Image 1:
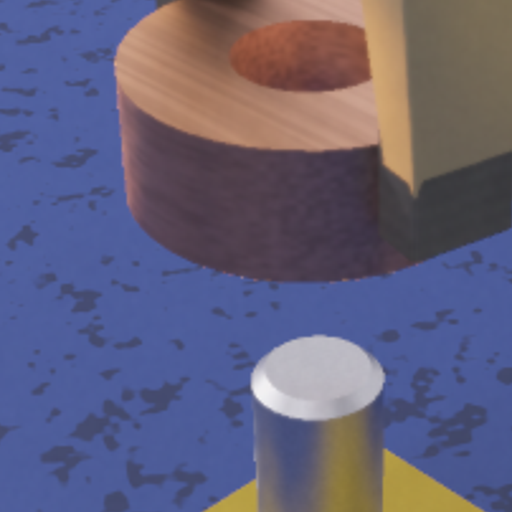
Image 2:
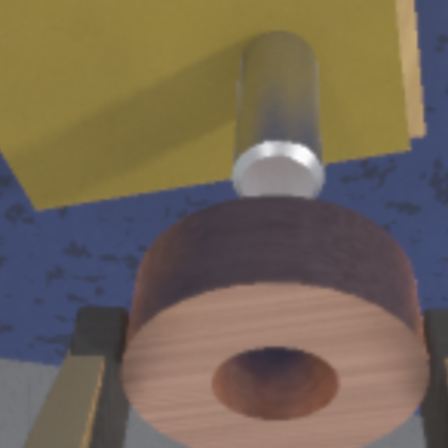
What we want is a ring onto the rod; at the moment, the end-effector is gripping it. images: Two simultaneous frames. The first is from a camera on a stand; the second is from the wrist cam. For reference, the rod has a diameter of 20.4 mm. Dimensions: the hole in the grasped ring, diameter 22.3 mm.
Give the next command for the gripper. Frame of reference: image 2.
It's lined up and straight, so slide it straight on.
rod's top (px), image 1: [317, 367]
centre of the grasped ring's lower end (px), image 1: [312, 180]
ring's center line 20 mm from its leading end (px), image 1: [310, 55]
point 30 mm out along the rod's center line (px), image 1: [314, 201]
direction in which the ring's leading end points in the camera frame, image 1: [-0.02, 0.85, 0.53]
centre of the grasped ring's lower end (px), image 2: [276, 298]
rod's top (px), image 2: [277, 184]
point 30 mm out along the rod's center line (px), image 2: [277, 284]
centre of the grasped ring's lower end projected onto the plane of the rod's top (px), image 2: [276, 183]
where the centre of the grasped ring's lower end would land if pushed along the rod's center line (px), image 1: [317, 368]
